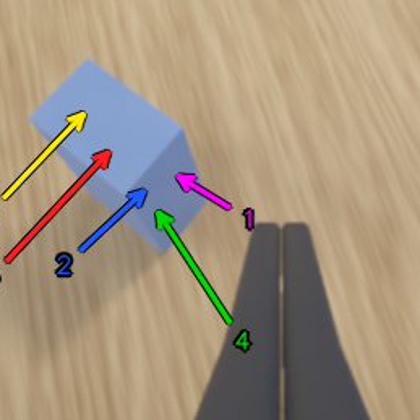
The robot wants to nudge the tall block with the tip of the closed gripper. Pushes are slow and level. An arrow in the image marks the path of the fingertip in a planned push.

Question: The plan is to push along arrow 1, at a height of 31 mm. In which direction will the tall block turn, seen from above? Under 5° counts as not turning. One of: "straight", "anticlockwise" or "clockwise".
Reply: anticlockwise

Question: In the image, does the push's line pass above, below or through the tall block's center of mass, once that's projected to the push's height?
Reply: Above it

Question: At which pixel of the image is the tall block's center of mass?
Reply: [129, 165]

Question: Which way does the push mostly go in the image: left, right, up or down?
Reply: left

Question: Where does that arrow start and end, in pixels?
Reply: From [228, 207] to [179, 176]
